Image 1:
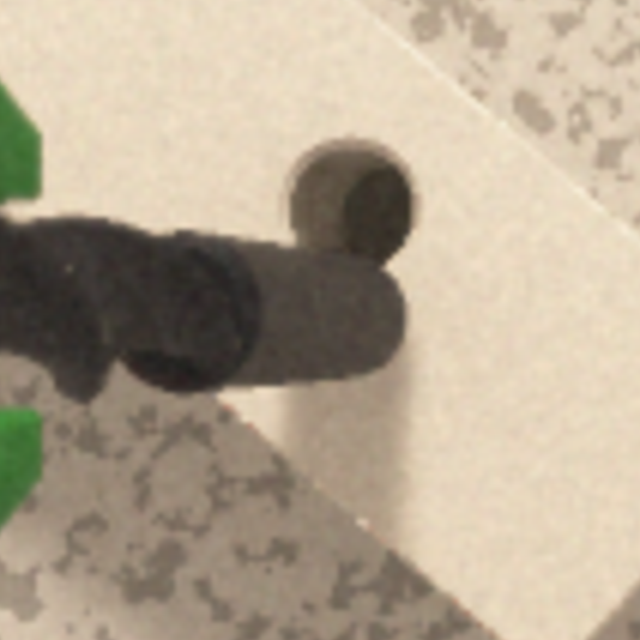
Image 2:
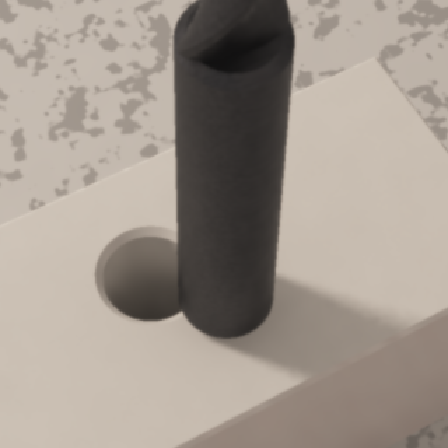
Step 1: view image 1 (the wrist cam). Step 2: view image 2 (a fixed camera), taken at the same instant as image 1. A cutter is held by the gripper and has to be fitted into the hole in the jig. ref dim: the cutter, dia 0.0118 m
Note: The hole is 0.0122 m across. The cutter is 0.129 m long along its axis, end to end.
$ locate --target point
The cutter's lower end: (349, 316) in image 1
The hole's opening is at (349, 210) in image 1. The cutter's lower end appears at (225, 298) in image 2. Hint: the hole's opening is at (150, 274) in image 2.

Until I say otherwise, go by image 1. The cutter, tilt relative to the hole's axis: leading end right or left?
Right

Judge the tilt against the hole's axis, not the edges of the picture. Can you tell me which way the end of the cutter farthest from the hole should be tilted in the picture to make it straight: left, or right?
Right

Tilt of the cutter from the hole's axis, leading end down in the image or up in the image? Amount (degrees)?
Down, 1°

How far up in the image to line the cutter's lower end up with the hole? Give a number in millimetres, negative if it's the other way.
10.0

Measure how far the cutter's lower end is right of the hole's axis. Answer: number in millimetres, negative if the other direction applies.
0.0
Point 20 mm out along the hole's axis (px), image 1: (314, 201)
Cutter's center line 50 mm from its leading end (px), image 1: (208, 312)
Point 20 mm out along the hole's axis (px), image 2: (151, 189)
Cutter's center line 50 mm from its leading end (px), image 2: (232, 78)
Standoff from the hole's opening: 0.4 mm
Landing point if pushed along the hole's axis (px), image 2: (225, 300)
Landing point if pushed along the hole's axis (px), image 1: (349, 316)
